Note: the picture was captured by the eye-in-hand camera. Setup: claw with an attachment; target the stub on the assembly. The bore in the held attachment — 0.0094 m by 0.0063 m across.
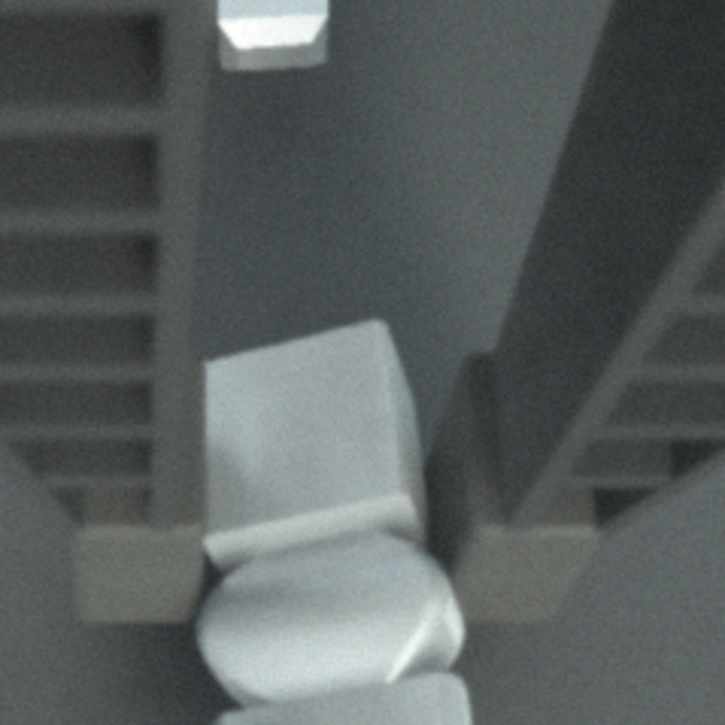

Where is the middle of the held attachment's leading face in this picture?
(302, 384)
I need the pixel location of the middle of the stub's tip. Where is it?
(273, 56)
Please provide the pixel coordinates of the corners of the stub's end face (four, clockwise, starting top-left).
(237, 47), (310, 42), (309, 66), (238, 70)
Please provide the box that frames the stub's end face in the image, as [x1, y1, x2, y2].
[237, 42, 310, 70]
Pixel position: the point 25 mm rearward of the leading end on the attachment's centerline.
(334, 671)
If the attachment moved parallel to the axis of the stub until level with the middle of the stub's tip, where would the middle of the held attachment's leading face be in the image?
(287, 61)
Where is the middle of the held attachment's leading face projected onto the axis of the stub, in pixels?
(288, 381)
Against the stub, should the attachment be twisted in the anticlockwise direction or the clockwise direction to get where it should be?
clockwise
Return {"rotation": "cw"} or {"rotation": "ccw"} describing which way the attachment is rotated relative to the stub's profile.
{"rotation": "ccw"}
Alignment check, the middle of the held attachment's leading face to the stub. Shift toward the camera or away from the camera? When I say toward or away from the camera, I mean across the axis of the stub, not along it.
Toward
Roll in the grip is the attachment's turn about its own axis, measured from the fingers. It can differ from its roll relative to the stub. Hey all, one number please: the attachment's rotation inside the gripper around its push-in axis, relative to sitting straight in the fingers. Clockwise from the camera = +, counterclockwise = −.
-19°
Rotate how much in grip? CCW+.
-19°
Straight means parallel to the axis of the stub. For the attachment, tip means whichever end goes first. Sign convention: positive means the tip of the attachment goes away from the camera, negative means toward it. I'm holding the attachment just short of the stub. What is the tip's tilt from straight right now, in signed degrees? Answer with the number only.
5
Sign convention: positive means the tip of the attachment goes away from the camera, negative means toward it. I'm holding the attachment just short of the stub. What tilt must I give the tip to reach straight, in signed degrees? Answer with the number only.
-5
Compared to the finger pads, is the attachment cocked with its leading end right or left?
Left
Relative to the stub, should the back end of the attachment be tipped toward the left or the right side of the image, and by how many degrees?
Toward the left side, 3 degrees
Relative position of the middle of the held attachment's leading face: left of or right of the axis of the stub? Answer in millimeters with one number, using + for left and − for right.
-1.1
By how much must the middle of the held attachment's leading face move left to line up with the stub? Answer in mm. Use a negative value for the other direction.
1.1
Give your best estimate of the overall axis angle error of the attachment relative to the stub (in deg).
6°
